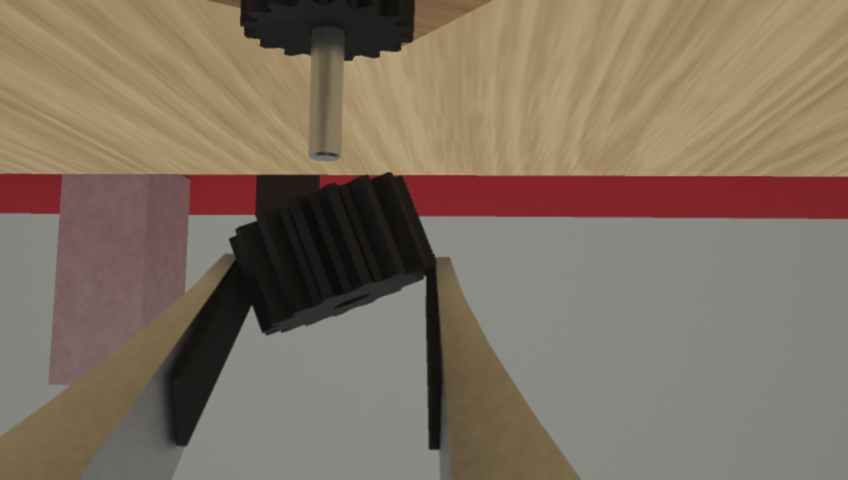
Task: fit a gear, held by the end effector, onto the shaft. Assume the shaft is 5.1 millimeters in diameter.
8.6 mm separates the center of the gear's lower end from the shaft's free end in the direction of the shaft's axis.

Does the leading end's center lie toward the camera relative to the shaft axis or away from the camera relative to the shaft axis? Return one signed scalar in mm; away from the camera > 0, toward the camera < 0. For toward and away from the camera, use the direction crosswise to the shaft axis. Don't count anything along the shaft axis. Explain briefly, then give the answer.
Leading end at (317, 210), shaft at (324, 158)
Gap along the axis ≈ 8.6 mm
Pushed straight on, it lands at (319, 152)
Its miss has a component of 5.9 px toward the camera
Scale that way ≈ 1.43 px/mm
Offset = 5.9 / 1.43 = 4.1 mm
=> -4.1
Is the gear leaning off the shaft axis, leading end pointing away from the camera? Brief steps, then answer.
If it were straight, the gear would be seen about 82° from end-on
It's seen about 78° from end-on
Its rear end leans 82 - 78 = 4° toward the camera, so its leading end points away from the camera
=> yes
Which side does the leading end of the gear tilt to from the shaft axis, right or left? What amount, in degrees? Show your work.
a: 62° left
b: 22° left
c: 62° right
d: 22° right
Leading end at (317, 210)
10 mm back along its center line: (342, 275)
If it were straight, that would be at (315, 280)
The difference has a component of 26.0 px right
At about 7.06 px/mm, that's 26.0 / 7.06 = 3.7 mm
Its rear end leans asin(3.7 / 10) = 22° that way, so its leading end points left
=> b
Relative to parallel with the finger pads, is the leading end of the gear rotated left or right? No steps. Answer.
left
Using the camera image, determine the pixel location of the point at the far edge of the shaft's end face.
(324, 161)
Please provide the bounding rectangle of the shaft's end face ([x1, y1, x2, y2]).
[307, 154, 341, 161]
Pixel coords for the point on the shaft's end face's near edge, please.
(324, 154)
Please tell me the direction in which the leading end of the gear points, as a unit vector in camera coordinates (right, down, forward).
[-0.36, -0.92, 0.15]
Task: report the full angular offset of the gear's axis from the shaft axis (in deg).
22°
